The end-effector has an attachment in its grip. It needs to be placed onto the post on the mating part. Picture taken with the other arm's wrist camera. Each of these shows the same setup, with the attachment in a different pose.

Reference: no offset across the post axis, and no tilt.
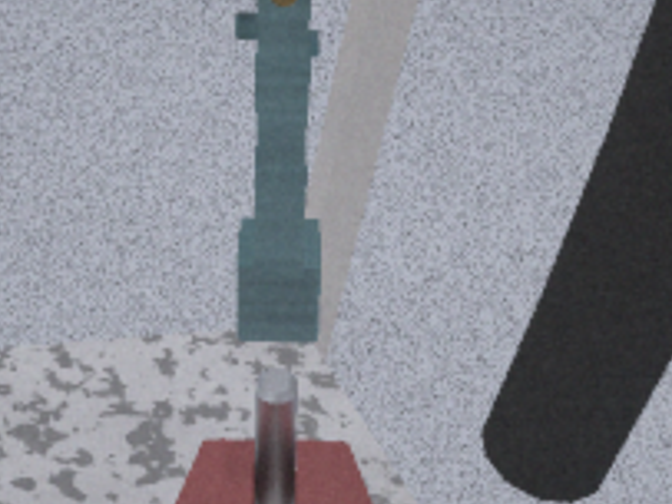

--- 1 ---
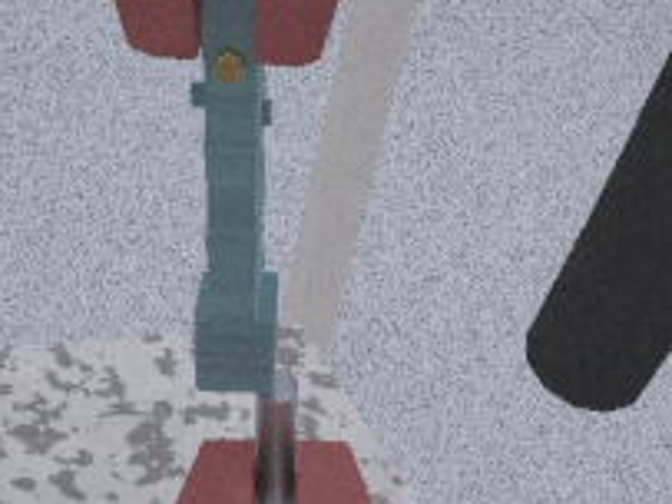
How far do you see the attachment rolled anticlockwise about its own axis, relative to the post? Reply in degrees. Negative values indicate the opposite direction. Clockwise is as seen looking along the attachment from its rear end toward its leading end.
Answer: -2.5
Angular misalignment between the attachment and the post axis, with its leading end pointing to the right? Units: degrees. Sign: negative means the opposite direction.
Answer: 0.0

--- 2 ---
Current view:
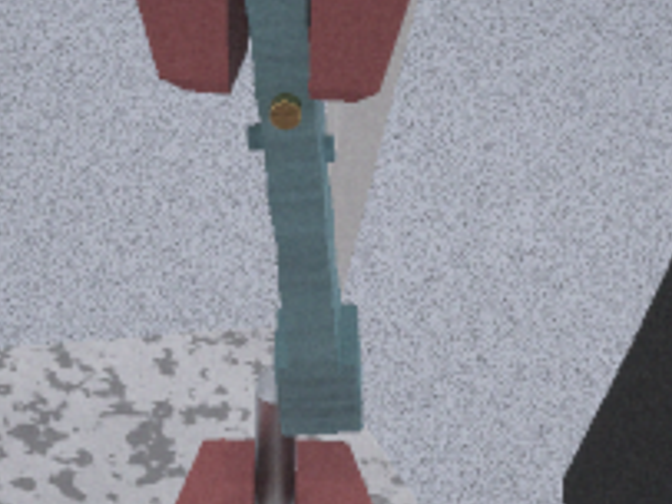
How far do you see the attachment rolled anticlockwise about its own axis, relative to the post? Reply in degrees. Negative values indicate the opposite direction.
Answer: -2.2
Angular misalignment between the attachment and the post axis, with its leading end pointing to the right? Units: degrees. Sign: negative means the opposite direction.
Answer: 6.5

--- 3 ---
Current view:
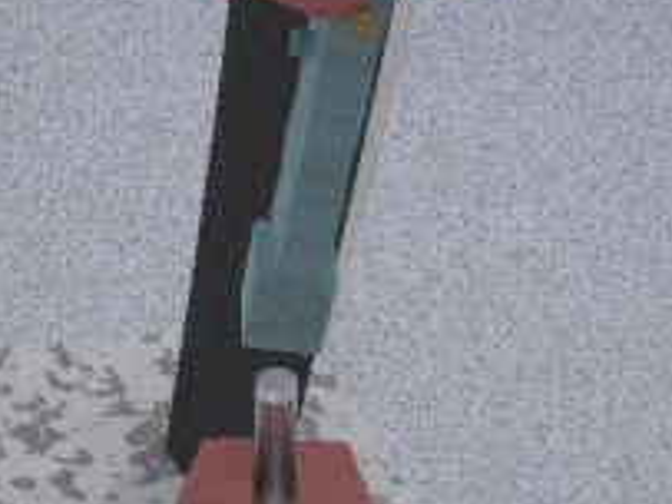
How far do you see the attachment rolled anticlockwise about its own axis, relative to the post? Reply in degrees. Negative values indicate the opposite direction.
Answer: 2.0
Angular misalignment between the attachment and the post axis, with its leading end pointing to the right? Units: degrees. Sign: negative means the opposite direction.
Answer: -8.9

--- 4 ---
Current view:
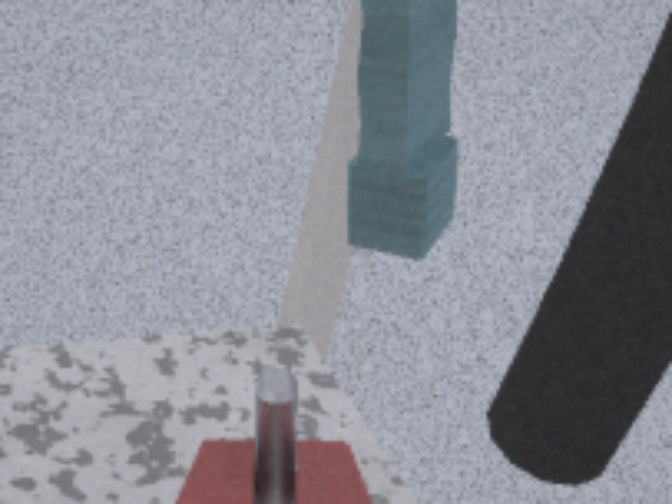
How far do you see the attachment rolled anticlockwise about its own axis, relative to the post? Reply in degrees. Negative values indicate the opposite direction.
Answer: -25.3
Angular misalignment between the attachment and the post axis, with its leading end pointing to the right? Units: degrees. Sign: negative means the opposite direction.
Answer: 2.1

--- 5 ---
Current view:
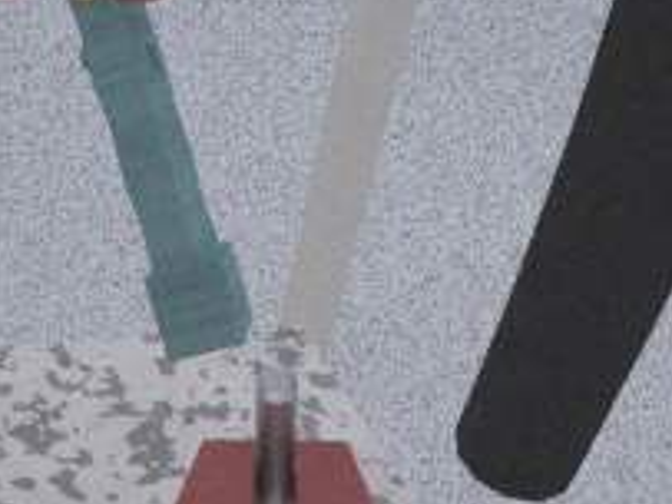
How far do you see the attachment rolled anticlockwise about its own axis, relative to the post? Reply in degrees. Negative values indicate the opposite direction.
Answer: -2.0
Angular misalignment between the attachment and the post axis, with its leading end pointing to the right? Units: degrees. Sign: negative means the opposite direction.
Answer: 16.3

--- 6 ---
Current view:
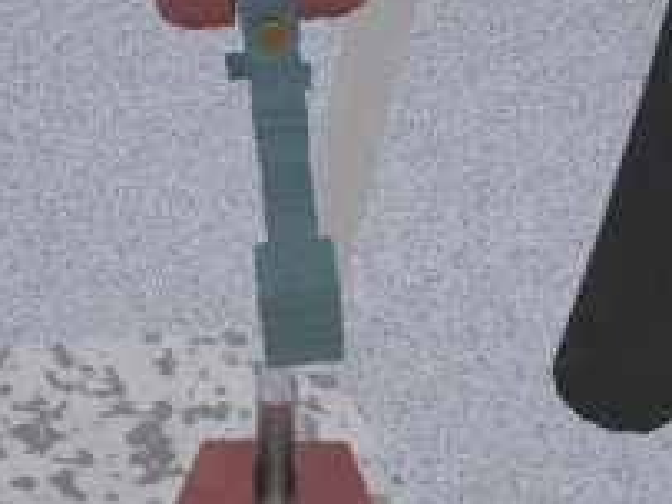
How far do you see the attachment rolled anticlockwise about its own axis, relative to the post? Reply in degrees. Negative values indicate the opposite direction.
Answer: 3.2
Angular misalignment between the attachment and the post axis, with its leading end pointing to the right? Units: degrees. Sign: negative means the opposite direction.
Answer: 6.3
